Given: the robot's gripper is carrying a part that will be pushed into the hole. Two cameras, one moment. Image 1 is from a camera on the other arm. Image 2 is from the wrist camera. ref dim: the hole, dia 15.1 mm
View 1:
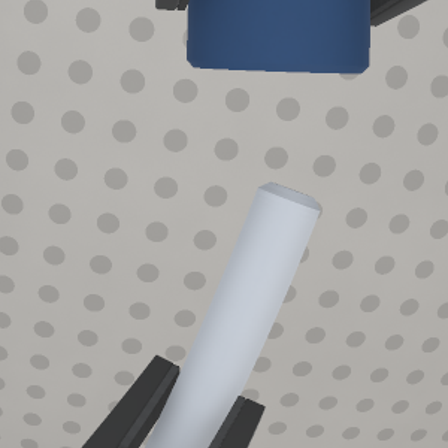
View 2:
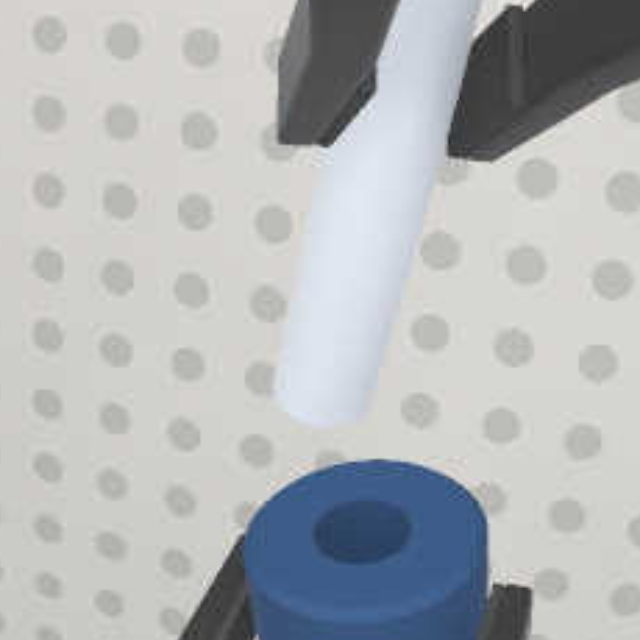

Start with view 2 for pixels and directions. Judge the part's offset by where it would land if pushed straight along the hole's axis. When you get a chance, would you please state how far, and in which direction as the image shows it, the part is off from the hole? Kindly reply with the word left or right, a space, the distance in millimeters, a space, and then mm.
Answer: left 4.1 mm

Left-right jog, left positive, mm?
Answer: -4.1 mm

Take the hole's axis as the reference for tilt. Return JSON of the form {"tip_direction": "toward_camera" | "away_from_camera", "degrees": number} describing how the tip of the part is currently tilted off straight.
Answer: {"tip_direction": "away_from_camera", "degrees": 12.7}

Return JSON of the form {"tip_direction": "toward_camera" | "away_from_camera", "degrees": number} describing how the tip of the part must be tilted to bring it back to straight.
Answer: {"tip_direction": "toward_camera", "degrees": 12.7}

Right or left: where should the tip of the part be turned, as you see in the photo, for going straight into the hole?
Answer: right

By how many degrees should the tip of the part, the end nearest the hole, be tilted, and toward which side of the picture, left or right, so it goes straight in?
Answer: 16.0° to the right

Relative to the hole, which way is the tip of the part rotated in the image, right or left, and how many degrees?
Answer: Left, 16.0 degrees
